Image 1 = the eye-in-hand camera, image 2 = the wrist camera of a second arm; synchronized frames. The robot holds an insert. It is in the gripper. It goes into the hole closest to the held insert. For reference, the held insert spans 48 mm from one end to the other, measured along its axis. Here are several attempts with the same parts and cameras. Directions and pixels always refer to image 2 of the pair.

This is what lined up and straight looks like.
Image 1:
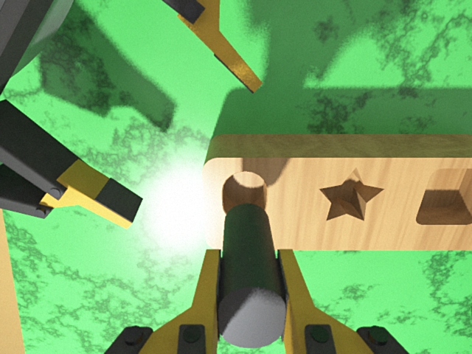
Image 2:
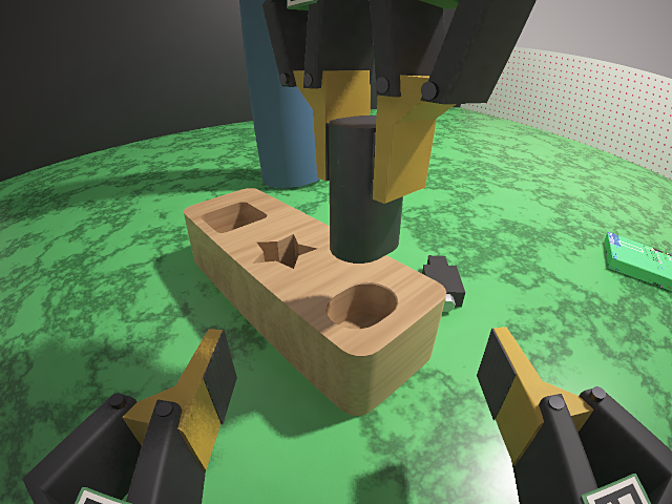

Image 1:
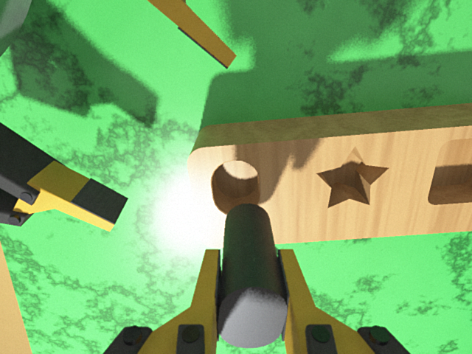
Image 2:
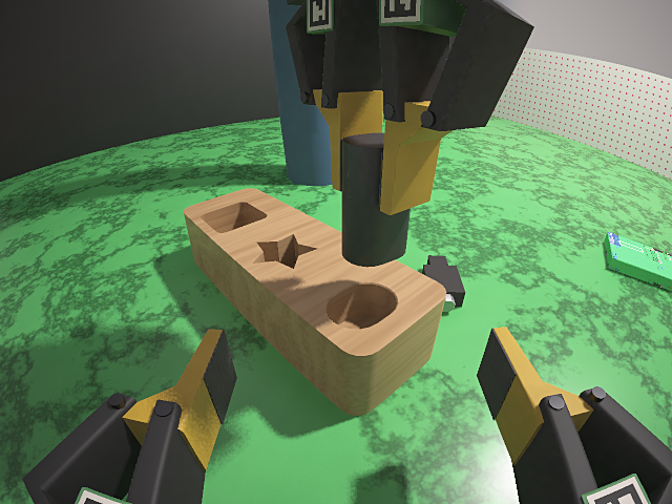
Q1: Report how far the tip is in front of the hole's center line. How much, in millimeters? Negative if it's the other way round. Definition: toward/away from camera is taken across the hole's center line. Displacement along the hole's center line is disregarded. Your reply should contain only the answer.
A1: -11
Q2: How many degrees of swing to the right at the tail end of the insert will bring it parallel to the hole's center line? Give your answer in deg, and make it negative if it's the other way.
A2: 0
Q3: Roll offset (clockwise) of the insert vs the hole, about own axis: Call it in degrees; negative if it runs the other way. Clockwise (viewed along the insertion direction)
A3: +10
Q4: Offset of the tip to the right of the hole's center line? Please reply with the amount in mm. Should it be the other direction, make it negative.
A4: +4
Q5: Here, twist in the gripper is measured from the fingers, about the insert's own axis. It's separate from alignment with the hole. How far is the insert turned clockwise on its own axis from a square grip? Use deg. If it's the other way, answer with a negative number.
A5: +6
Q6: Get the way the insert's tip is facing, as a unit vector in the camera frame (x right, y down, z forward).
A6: [-0.01, 0.86, 0.50]

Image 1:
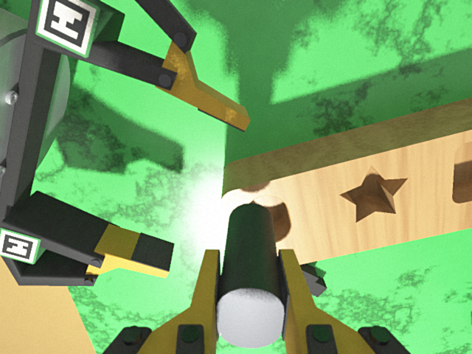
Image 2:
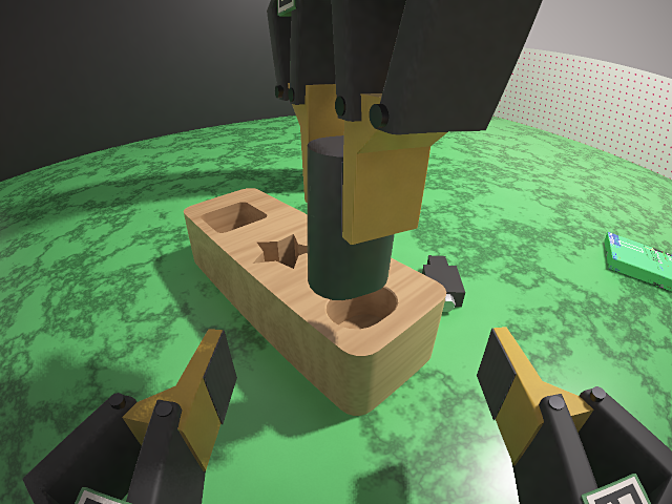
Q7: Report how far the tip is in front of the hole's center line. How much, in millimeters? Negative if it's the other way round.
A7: +17
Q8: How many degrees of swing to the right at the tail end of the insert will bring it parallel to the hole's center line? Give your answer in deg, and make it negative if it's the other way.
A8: -2
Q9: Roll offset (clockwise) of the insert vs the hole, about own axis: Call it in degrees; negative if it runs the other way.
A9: +17
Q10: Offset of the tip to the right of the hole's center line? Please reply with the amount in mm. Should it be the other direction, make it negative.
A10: -6
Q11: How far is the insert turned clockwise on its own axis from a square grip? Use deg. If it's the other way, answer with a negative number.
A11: 0
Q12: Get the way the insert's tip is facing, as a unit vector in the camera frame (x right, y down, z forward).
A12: [-0.05, 0.84, 0.53]

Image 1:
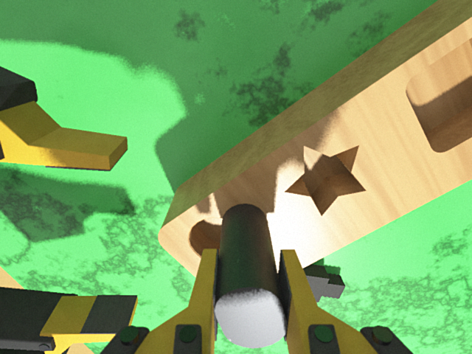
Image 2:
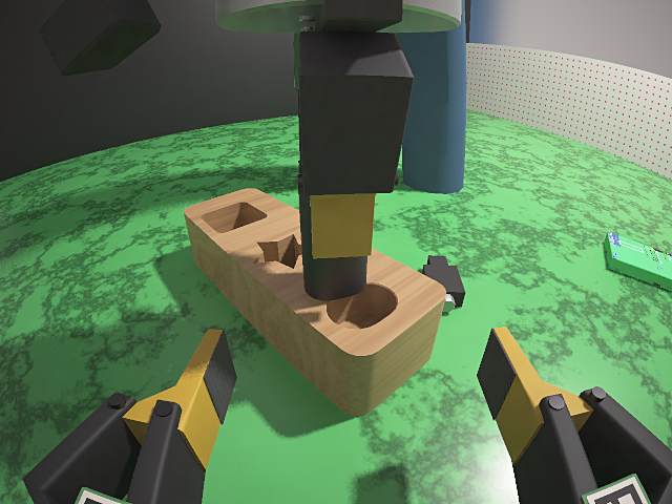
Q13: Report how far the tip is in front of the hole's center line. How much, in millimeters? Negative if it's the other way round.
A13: -12
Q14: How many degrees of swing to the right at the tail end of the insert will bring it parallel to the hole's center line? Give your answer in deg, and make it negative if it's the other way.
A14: 0
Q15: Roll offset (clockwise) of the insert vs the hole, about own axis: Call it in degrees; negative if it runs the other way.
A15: +21
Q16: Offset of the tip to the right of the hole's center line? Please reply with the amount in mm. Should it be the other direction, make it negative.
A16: -12
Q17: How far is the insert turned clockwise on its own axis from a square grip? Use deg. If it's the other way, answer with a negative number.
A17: -16
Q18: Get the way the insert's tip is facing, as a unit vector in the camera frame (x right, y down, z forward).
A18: [-0.01, 0.87, 0.50]

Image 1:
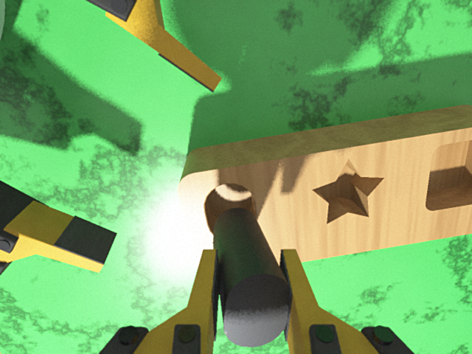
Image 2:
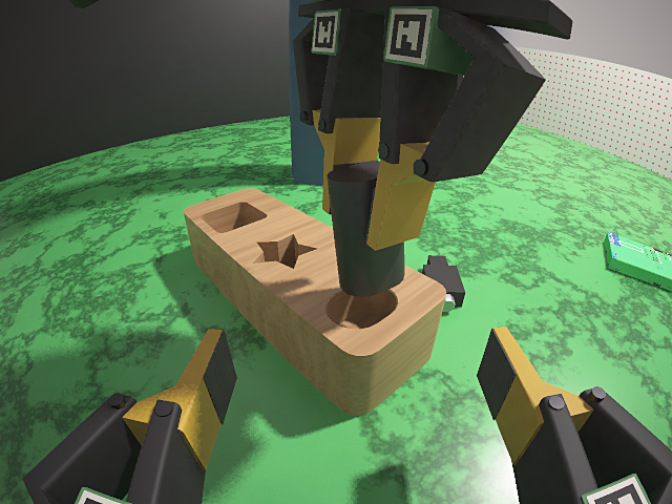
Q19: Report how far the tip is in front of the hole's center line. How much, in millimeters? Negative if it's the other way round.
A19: -5
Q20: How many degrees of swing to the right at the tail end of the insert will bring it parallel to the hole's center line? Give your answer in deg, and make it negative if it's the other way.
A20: +6
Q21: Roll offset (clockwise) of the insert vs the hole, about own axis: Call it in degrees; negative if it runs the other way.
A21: +15
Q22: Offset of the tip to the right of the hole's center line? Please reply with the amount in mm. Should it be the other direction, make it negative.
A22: +4
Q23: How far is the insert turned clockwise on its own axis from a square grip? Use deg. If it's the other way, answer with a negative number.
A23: +6
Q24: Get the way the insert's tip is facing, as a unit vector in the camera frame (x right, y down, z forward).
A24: [0.09, 0.88, 0.47]

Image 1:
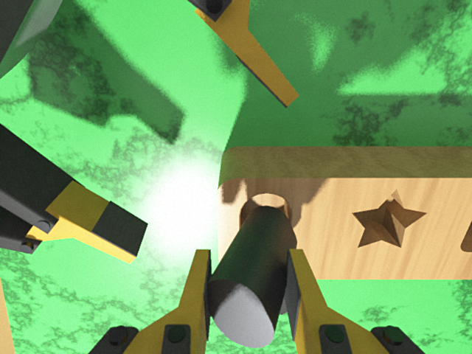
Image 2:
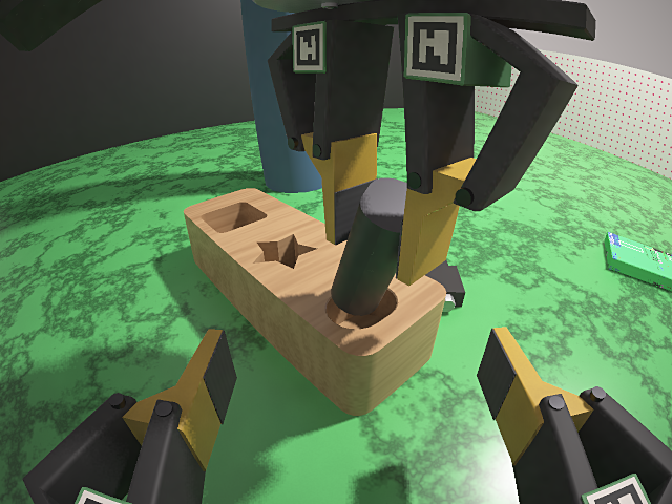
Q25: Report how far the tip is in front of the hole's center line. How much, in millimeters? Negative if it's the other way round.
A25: -1
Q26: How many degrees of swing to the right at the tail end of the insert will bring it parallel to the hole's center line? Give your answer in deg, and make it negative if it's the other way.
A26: -13
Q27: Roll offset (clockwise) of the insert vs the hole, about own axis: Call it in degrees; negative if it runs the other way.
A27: -26
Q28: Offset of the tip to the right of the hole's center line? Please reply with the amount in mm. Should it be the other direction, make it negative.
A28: -2
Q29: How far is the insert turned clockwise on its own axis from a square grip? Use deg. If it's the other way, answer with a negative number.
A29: -26
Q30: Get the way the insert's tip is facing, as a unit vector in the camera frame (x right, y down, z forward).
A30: [-0.22, 0.67, 0.71]
